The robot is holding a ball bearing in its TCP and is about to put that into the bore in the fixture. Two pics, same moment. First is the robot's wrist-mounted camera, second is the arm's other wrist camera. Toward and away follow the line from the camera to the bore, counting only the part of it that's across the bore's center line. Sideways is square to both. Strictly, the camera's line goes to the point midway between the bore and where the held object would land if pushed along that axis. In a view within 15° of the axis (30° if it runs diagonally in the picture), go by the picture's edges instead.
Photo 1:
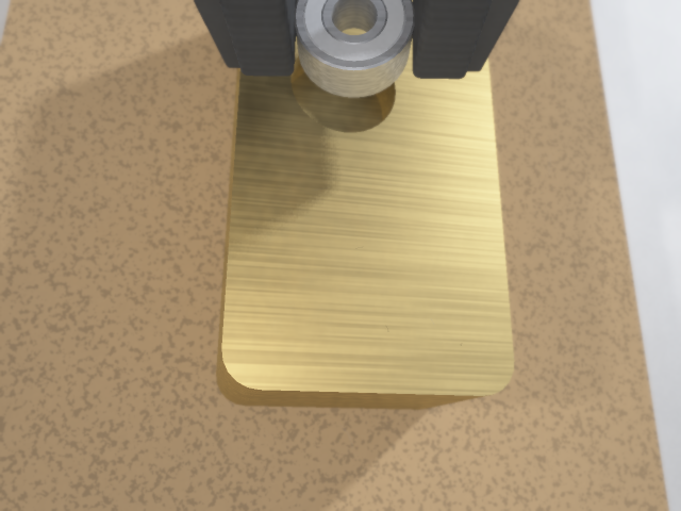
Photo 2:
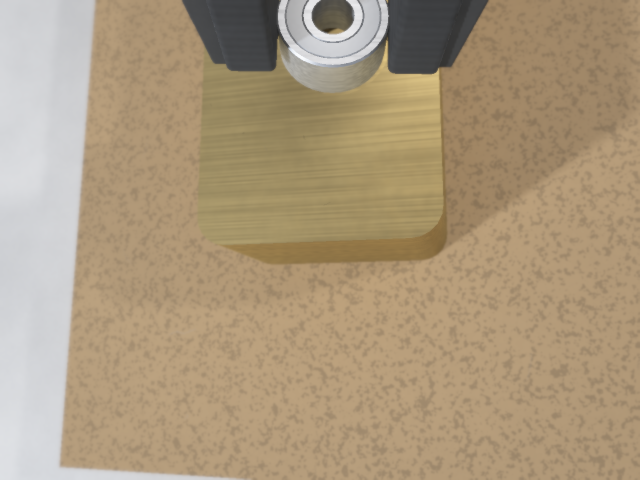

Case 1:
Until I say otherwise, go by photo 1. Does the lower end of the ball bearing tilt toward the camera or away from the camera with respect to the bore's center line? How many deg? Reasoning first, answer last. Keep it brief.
Lower end at x=353, y=46
10 mm back along its center line: x=354, y=6
If it were straight, that would be at x=370, y=3
The difference has a component of 7.8 px toward the camera
At about 5.52 px/mm, that's 7.8 / 5.52 = 1.4 mm
Its top leans asin(1.4 / 10) = 8° that way, so its lower end points away from the camera
=> Away, 8°

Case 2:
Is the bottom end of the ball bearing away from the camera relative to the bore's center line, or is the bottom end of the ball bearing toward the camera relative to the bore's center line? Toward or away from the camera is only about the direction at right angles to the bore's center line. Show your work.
Photo 1: lower end at x=353, y=46, bore at x=344, y=84
Photo 2: lower end at x=332, y=45, bore at x=340, y=48
Let g be the gap along the axis, d the offset away from photo 1's camera, and s the offset to the right in photo 1
s ≈ -0.8 mm
In photo 1 it looks 5.9 mm out along the axis: 0.59 g + 0.81 d + 0.01 s = 5.9
In photo 2 it looks 1.0 mm out along the axis: 0.51 g - 0.68 d + 0.53 s = 1.0
Solving: g = 6.4 mm, d = 2.7 mm
=> Away
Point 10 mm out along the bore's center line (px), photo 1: x=359, y=47
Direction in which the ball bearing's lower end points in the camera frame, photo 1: [0.01, 0.24, 0.97]
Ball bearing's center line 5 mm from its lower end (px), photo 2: x=332, y=27
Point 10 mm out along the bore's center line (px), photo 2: x=327, y=18
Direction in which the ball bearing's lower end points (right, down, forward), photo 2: [0.01, 0.24, 0.97]
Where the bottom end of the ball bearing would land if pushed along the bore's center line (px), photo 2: x=340, y=62
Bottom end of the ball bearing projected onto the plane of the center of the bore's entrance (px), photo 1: x=344, y=70

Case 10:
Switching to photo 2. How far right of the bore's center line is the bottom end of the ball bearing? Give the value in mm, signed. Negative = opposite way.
-1.1

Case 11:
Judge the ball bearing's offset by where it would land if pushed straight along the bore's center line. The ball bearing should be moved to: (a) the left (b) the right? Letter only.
b
